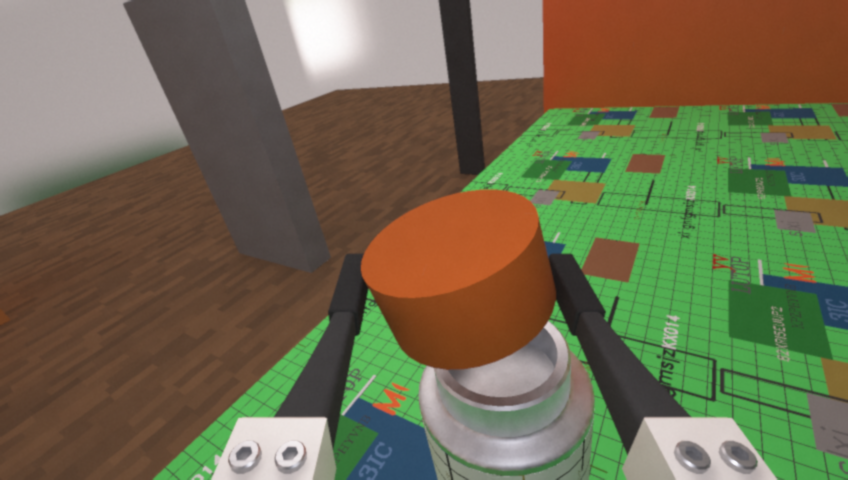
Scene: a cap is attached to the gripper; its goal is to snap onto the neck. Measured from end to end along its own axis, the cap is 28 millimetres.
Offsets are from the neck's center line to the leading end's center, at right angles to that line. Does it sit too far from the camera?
No.
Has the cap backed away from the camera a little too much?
No
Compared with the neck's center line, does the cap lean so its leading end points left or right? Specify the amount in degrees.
10.1° right
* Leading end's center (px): (470, 303)
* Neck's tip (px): (499, 349)
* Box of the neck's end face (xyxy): [434, 306, 567, 406]
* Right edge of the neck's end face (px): (565, 344)
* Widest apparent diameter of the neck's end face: 133 px
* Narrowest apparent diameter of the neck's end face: 99 px
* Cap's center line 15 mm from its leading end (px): (458, 268)
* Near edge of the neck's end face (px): (507, 406)
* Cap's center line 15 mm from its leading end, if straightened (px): (466, 267)
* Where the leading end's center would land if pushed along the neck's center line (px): (477, 354)
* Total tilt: 10.2°
